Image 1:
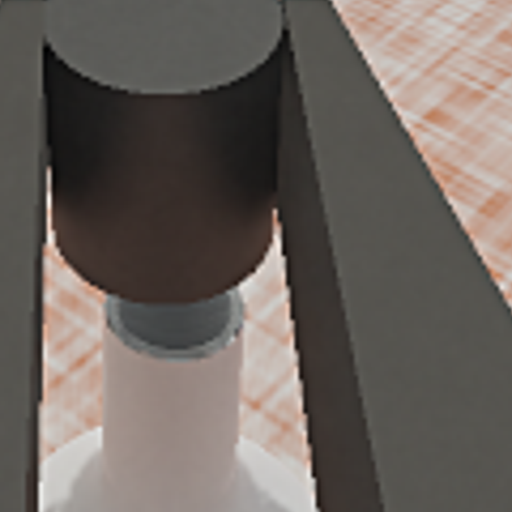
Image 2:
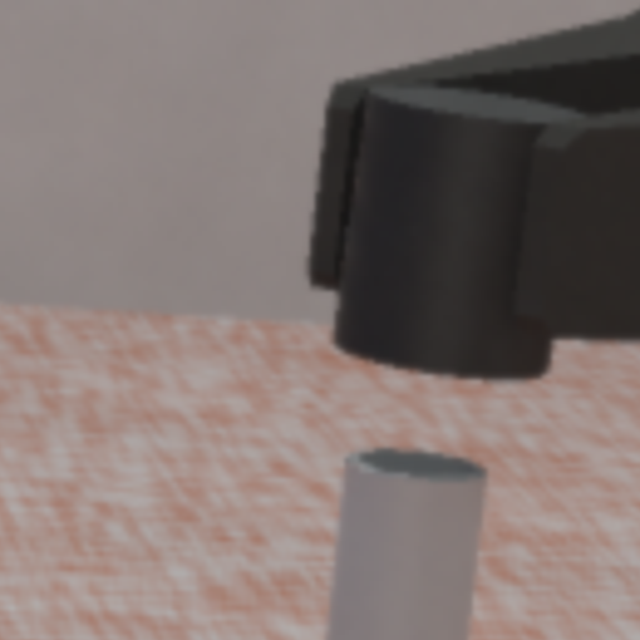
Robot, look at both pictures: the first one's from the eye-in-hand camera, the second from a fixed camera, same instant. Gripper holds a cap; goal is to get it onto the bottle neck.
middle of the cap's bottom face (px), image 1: [162, 222]
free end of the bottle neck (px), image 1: [174, 304]
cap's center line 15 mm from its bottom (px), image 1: [162, 72]
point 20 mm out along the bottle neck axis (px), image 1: [180, 108]
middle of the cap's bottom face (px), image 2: [439, 358]
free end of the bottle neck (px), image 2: [416, 463]
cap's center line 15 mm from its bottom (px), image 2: [468, 172]
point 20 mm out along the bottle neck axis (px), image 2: [444, 216]
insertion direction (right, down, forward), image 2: [-0.08, 0.95, 0.29]
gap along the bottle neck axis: 8.7 mm
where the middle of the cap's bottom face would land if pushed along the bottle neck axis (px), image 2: [427, 466]
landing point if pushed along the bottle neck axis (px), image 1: [160, 304]
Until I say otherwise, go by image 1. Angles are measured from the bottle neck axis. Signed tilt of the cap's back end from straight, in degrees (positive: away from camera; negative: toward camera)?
-2°
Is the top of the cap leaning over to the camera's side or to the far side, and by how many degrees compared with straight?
To the camera's side, 2 degrees.
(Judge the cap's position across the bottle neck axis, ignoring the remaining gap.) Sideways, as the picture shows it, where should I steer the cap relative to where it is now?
Further right
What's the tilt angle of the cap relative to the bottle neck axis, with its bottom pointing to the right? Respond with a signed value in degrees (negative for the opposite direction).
1
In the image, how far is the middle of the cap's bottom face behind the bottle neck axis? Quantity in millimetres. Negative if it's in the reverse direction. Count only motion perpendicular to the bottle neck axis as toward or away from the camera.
-0.1
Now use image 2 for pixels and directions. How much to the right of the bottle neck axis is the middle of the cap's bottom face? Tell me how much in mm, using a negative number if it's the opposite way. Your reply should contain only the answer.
0.9
